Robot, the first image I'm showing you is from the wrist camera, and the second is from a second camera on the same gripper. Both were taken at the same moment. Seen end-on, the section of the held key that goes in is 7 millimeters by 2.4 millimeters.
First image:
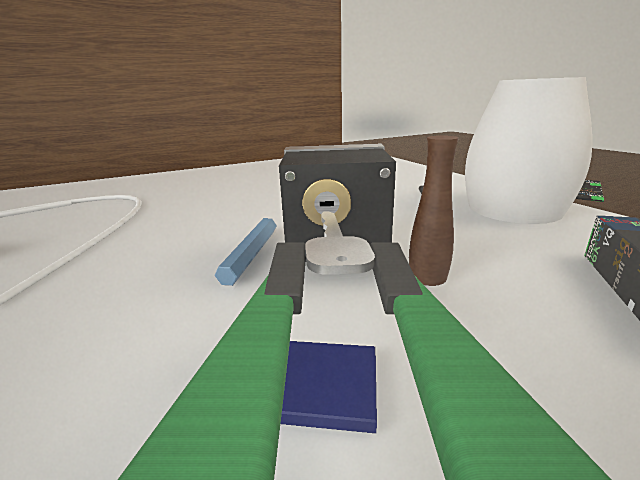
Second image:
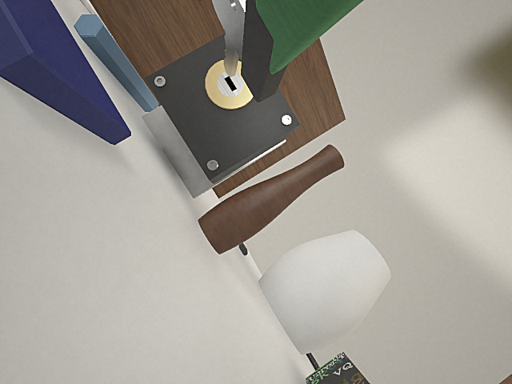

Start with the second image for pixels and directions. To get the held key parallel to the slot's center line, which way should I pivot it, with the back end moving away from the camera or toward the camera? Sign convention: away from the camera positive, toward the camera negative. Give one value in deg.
4

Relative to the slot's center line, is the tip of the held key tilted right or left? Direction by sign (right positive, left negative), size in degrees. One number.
-3

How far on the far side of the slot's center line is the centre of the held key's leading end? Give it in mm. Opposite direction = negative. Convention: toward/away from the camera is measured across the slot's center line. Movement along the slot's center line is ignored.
0

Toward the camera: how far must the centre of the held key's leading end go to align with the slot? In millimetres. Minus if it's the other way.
0
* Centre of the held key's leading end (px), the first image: [326, 213]
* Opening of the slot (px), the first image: [326, 203]
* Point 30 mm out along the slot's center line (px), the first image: [328, 224]
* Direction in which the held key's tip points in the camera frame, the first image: [-0.09, -0.40, 0.91]
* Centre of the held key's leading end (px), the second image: [228, 71]
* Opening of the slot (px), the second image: [230, 83]
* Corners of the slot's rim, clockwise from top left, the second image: [224, 78], [228, 75], [236, 88], [232, 91]
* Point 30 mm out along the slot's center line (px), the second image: [231, 52]
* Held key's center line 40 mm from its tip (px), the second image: [234, 23]
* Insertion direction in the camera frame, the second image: [-0.10, 0.01, 0.99]
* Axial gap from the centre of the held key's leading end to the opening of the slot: 13 mm
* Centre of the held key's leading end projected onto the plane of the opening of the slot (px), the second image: [228, 83]
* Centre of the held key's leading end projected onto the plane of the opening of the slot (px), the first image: [325, 205]

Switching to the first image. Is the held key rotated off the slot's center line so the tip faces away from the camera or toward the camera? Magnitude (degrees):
0°

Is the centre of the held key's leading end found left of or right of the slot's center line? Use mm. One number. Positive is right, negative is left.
-1

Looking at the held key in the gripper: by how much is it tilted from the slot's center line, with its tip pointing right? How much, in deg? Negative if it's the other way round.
-5
